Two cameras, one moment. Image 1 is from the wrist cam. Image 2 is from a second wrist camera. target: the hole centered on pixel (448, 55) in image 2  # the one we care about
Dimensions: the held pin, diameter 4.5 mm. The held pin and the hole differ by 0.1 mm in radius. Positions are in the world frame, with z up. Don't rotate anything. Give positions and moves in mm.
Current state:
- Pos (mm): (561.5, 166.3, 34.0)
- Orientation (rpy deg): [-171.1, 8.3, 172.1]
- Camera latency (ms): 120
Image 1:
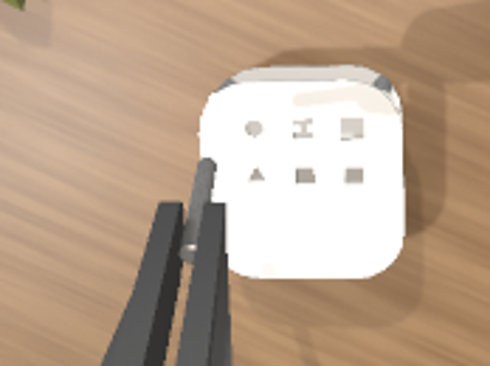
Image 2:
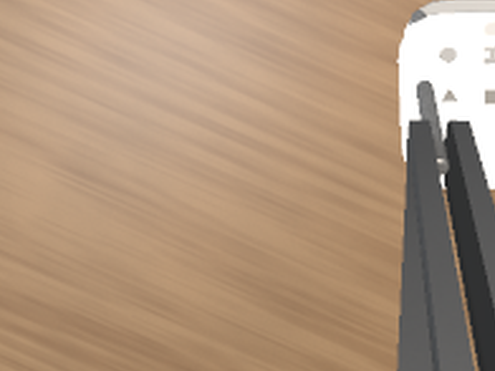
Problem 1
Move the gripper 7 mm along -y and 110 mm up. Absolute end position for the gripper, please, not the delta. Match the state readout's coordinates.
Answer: (561.5, 159.3, 144.0)
